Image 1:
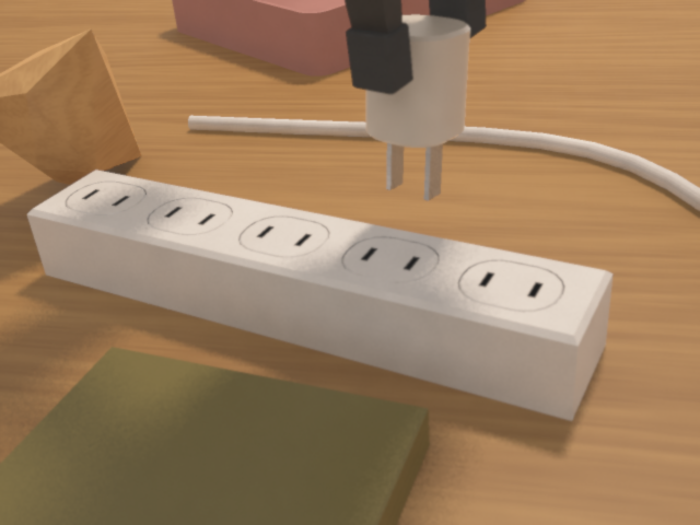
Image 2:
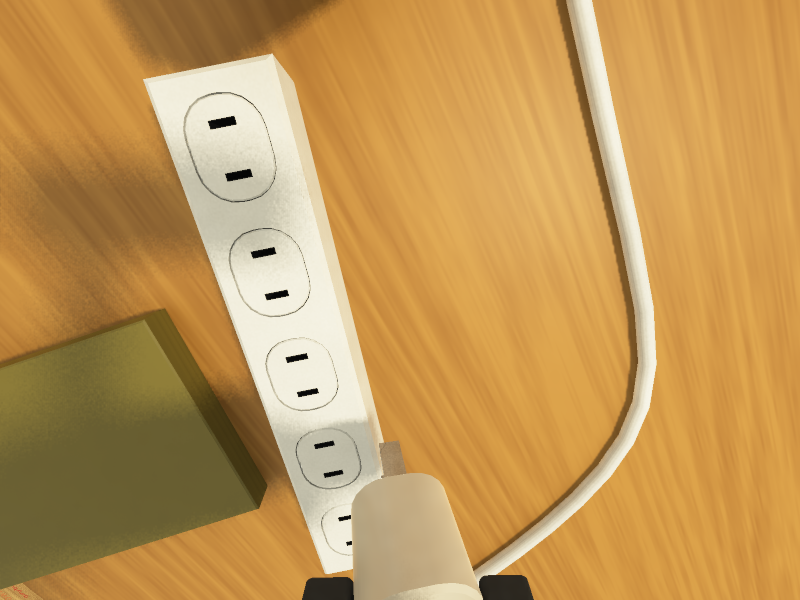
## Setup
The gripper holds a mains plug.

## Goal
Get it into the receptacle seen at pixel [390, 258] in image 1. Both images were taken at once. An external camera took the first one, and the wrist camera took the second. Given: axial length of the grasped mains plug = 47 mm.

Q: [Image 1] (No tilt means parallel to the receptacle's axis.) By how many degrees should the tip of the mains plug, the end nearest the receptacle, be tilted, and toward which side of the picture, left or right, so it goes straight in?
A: 4° to the right
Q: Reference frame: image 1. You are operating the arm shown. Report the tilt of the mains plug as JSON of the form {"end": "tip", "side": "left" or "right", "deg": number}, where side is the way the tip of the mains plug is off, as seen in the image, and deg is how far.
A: {"end": "tip", "side": "left", "deg": 4}
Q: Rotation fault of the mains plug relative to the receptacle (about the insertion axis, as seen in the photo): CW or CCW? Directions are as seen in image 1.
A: CW
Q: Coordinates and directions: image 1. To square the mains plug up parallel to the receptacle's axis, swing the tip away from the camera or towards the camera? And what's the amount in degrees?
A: 5 degrees away
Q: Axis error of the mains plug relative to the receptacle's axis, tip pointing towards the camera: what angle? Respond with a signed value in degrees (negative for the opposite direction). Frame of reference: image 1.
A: 5
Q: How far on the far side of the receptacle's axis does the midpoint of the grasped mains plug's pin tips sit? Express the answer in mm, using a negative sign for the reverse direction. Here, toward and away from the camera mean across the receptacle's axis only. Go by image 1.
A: 20.8
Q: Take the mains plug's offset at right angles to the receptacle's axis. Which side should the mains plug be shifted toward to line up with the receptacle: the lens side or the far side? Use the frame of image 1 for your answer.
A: the lens side
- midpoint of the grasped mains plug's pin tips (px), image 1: [413, 192]
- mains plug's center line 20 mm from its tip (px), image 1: [415, 124]
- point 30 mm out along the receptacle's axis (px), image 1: [384, 157]
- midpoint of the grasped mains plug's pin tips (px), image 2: [389, 459]
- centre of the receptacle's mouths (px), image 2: [329, 459]
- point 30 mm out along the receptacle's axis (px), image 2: [313, 543]
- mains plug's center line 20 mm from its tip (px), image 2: [400, 514]
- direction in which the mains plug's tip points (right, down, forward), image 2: [-0.17, -0.30, 0.94]
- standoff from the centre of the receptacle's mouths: 8.7 mm
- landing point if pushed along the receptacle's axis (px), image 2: [388, 440]
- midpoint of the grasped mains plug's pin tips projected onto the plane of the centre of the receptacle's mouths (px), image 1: [414, 219]
